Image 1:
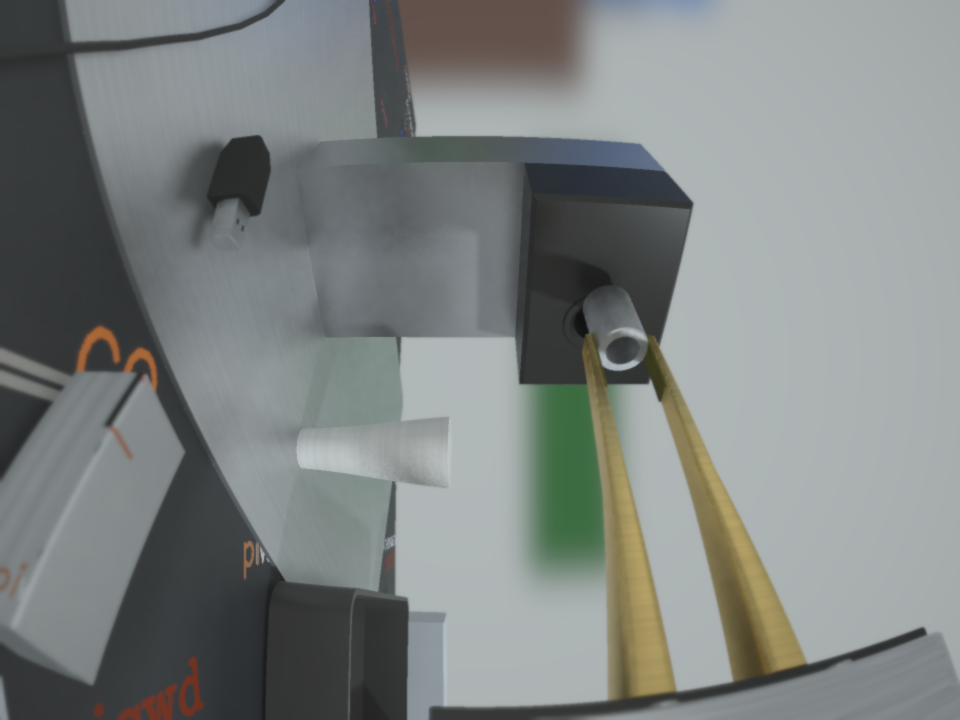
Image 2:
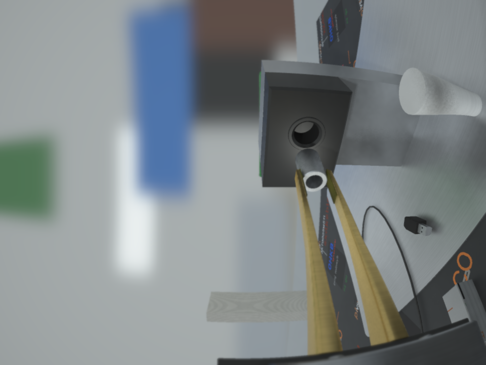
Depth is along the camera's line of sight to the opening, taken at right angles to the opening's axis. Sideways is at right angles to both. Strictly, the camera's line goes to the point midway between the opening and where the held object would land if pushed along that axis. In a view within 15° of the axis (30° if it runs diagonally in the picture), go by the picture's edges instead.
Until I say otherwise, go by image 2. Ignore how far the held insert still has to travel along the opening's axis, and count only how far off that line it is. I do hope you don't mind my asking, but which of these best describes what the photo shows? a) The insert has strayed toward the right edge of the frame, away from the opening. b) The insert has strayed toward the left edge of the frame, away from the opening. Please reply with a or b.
b

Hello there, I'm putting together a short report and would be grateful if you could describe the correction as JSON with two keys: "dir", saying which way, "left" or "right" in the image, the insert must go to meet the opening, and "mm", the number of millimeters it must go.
{"dir": "right", "mm": 5.7}

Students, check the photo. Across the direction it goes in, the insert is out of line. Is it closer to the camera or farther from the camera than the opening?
Farther

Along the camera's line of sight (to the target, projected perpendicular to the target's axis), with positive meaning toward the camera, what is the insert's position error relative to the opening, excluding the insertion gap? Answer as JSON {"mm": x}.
{"mm": -13.3}
